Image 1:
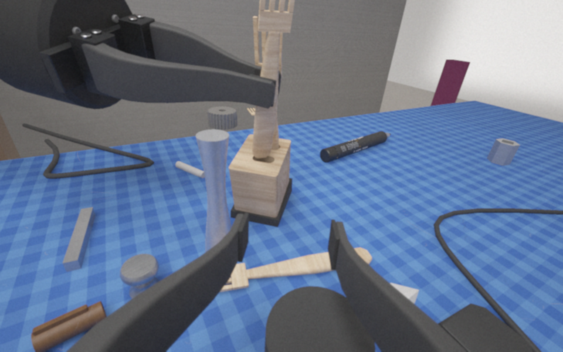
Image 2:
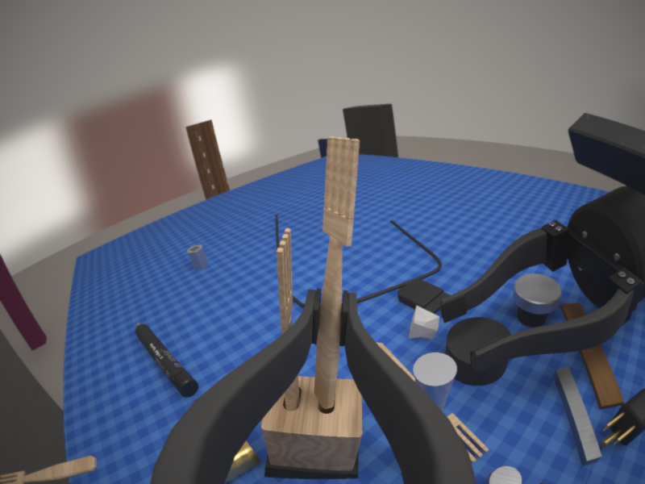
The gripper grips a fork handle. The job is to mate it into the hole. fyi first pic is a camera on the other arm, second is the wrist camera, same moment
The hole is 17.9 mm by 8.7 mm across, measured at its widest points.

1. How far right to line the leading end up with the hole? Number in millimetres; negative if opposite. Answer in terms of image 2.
+1.8

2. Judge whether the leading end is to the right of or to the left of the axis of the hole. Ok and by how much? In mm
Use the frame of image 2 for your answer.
left, 1.8 mm

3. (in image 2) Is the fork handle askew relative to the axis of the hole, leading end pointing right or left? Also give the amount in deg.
left, 1.3 degrees

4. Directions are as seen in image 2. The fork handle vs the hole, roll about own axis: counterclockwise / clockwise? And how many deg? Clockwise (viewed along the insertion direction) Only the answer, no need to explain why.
counterclockwise, 31.5 degrees

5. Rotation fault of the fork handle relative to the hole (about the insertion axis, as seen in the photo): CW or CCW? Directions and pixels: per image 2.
CCW

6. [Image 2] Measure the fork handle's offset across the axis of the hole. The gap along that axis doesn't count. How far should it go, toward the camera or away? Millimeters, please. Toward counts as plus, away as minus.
-2.3 mm

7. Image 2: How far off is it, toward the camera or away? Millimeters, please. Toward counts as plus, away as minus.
+2.3 mm

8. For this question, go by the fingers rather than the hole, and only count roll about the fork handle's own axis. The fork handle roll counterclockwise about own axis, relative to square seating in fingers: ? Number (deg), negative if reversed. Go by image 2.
+31.5

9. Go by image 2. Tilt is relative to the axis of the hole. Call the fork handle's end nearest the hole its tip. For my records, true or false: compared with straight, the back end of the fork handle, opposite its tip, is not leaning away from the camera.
False

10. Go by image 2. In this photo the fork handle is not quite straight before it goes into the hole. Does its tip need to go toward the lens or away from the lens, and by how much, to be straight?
Away from the lens, 7.1°
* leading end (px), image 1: (261, 156)
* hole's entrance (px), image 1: (263, 158)
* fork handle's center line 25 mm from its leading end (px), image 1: (263, 130)
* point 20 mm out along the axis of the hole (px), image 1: (262, 137)
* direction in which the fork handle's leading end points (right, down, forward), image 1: [-0.13, 0.72, 0.68]
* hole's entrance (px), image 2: (326, 400)
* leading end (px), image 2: (323, 402)
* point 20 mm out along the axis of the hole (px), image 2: (328, 377)
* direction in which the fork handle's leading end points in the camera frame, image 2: [-0.05, 0.94, 0.34]
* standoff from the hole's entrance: 0.6 mm
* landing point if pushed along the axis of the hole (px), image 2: (323, 403)
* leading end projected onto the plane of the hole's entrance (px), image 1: (261, 157)

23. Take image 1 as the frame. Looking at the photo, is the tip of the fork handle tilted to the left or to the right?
To the left.
